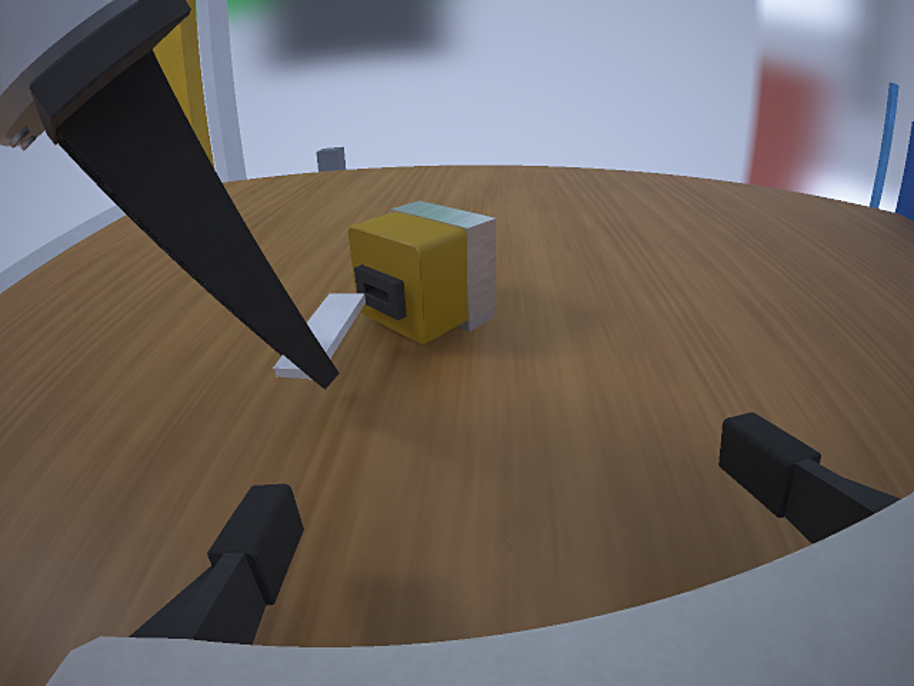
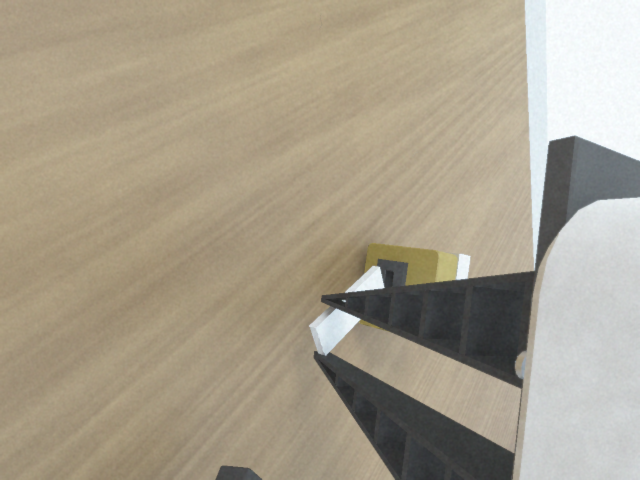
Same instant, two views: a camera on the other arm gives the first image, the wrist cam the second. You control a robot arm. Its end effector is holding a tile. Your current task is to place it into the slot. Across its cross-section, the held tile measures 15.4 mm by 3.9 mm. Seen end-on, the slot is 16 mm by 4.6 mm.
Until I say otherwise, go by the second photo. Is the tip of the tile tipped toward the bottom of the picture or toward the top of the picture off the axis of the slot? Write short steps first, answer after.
Tip at (379, 279)
50 mm back along its center line: (317, 340)
If it were straight, that would be at (317, 274)
The difference has a component of 67.3 px toward the bottom of the picture
At about 2.43 px/mm, that's 67.3 / 2.43 = 27.7 mm
Its back end leans asin(27.7 / 50) = 34° that way, so its tip points toward the top of the picture
Answer: Up
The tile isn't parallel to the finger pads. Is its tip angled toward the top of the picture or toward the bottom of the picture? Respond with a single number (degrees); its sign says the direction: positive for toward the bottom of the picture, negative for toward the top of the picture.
-34
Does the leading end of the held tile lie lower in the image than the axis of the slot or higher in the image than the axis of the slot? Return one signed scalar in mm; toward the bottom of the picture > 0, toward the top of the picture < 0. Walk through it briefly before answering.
Tip at (379, 279), slot at (387, 286)
Gap along the axis ≈ 11.6 mm
Pushed straight in, it lands at (390, 280)
Its miss has a component of 6.2 px toward the top of the picture
Scale that way ≈ 1.9 px/mm
Offset = 6.2 / 1.9 = 3.3 mm
Answer: -3.3
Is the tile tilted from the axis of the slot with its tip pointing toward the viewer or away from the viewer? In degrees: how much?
6° toward
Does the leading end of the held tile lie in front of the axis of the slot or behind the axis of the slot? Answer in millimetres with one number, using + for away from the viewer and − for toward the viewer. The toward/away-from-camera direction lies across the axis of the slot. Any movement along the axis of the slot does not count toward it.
-1.8
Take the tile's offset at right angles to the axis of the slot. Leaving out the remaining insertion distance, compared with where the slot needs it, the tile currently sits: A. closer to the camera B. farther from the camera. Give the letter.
A
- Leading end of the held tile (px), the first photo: (347, 297)
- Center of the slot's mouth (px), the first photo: (375, 293)
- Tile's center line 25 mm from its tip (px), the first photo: (324, 331)
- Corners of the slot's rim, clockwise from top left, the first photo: (363, 283), (387, 293), (388, 303), (364, 293)
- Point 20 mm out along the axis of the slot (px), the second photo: (367, 285)
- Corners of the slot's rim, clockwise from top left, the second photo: (385, 270), (393, 271), (389, 301), (381, 300)
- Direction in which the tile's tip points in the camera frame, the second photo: [0.62, -0.46, 0.64]
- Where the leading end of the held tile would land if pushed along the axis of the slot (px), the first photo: (370, 288)
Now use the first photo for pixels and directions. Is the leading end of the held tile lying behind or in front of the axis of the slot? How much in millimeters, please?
2.3 mm behind
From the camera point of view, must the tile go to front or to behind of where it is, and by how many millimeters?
To front, 2.3 mm
